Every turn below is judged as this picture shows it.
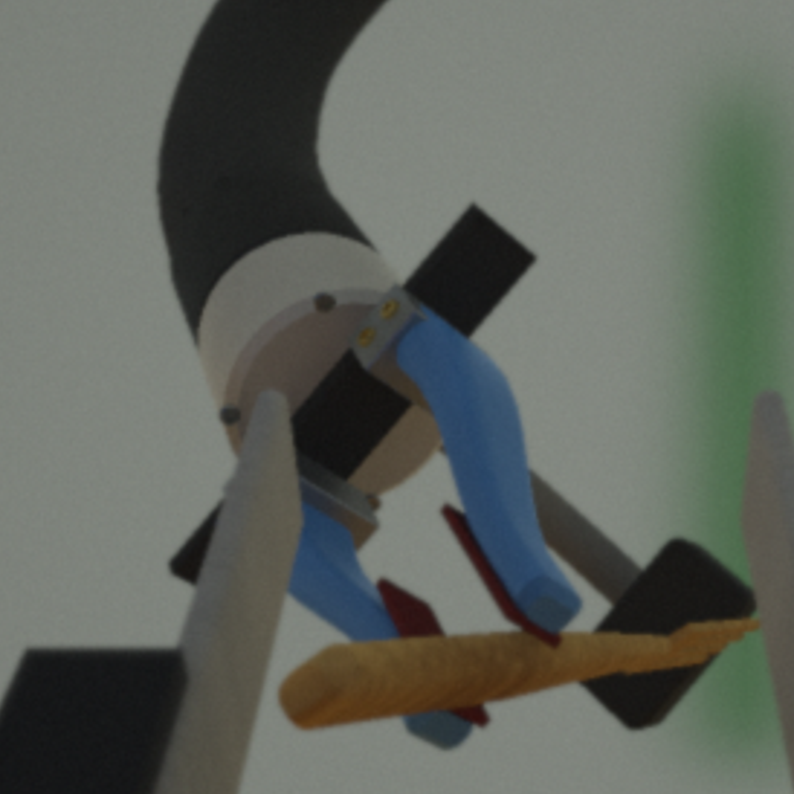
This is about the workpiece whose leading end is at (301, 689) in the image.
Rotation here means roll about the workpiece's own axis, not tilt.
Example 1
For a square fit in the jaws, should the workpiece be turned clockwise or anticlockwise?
Anticlockwise

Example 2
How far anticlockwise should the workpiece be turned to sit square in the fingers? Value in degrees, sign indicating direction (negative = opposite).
+18
